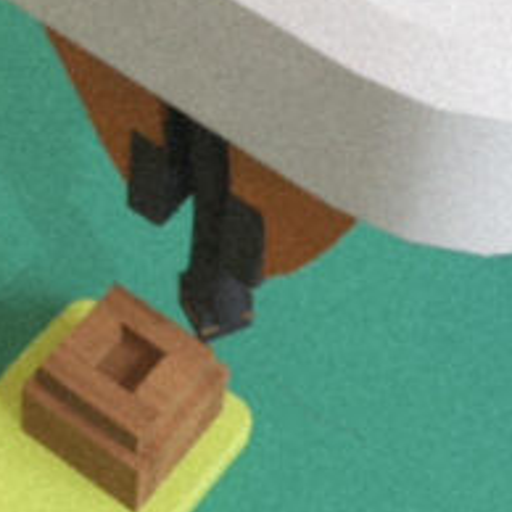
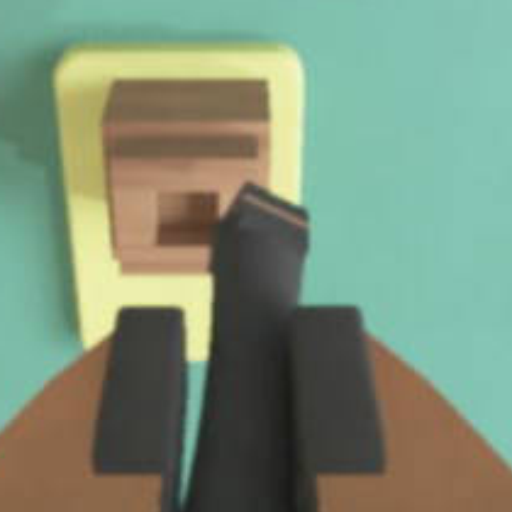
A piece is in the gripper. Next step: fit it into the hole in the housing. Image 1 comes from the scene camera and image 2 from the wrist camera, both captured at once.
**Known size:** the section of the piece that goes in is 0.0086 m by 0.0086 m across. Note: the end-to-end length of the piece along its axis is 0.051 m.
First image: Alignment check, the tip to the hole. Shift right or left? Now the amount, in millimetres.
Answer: left, 13.0 mm
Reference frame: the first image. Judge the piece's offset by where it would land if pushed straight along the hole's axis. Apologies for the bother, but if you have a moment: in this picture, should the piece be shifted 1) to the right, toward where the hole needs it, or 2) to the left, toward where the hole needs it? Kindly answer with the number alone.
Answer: 2
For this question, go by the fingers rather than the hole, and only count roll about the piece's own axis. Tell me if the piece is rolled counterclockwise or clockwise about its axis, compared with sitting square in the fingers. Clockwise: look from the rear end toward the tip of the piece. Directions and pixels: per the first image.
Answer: clockwise
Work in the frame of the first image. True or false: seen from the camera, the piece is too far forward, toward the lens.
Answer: False
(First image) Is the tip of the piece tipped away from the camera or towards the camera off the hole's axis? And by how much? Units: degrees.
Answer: towards, 1°
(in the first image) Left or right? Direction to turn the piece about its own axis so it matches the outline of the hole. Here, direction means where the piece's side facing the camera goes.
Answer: right
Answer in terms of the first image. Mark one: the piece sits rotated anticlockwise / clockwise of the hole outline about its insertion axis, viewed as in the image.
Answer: clockwise
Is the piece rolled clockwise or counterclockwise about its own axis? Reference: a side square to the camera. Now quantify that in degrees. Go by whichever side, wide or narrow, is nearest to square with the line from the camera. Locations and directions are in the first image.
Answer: counterclockwise, 27°
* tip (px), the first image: [214, 315]
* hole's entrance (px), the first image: [126, 357]
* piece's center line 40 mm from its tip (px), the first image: [218, 154]
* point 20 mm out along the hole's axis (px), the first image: [131, 287]
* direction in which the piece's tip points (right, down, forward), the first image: [0.03, 0.71, 0.70]
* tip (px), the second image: [260, 218]
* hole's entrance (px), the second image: [186, 219]
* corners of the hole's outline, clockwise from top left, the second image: [151, 191], [219, 191], [219, 246], [154, 246]
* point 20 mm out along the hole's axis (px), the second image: [177, 319]
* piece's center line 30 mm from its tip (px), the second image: [247, 412]
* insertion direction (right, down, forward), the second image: [0.00, -0.45, 0.90]
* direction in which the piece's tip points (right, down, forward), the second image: [0.06, -0.45, 0.89]
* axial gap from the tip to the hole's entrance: 11.7 mm
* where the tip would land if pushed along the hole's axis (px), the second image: [258, 166]
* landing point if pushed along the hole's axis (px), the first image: [209, 355]
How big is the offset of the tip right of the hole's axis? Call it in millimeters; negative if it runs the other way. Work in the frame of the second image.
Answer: 9.6
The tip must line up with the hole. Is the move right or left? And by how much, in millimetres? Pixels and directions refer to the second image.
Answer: left, 9.6 mm
